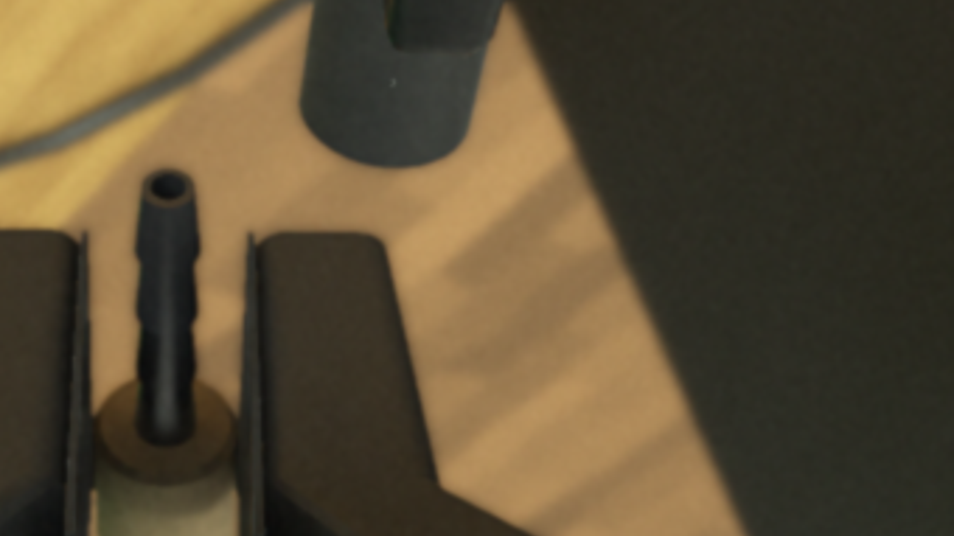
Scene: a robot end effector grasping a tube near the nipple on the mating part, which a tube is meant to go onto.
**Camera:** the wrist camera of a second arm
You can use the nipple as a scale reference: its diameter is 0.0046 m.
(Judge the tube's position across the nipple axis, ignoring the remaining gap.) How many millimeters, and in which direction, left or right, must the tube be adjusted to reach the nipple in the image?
12.8 mm, left
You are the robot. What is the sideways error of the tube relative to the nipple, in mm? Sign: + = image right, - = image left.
+12.8 mm
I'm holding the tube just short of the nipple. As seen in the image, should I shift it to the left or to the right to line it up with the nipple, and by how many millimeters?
To the left, 12.8 mm
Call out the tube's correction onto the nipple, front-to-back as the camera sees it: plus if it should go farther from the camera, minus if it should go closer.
+3.4 mm
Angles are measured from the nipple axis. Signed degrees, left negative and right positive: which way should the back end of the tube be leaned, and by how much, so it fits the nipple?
-3°
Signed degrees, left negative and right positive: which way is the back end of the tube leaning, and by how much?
+3°
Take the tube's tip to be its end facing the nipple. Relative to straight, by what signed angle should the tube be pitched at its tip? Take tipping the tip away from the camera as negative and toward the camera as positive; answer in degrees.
-2°
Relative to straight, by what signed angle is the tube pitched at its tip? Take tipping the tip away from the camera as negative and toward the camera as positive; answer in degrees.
+2°
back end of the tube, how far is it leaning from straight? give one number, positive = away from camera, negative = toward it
+2°
